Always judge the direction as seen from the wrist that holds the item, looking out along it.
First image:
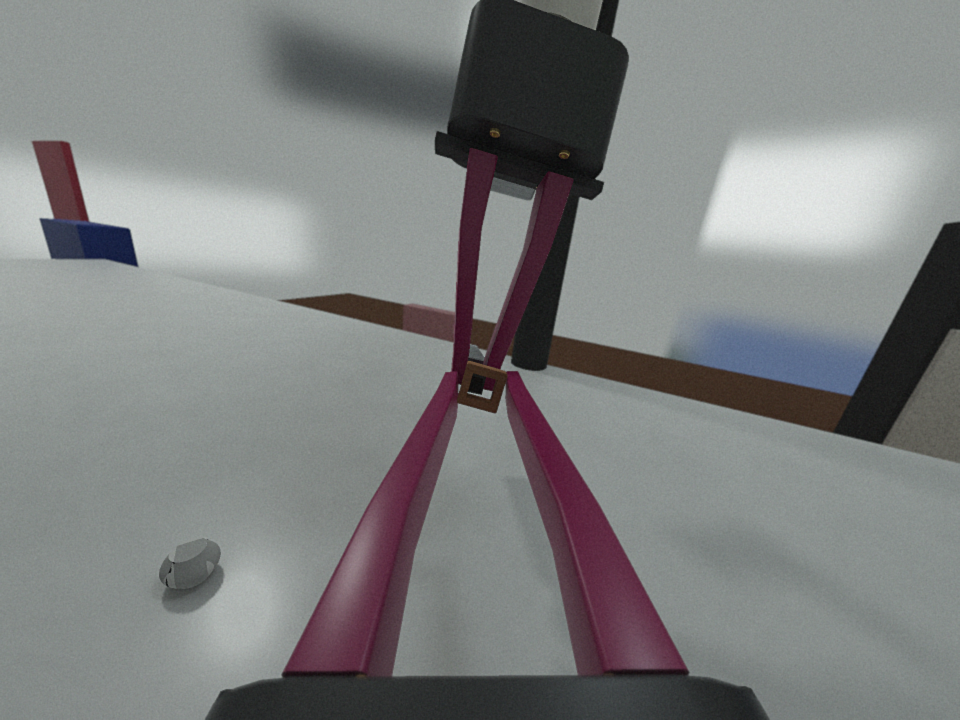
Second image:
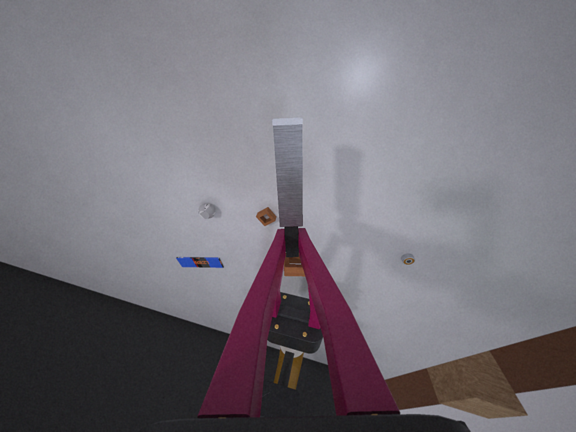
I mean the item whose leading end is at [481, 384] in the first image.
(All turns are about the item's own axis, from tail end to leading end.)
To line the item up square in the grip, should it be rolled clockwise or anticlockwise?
anticlockwise

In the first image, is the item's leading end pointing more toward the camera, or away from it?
away

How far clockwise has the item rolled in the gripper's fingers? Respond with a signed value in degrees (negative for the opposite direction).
16
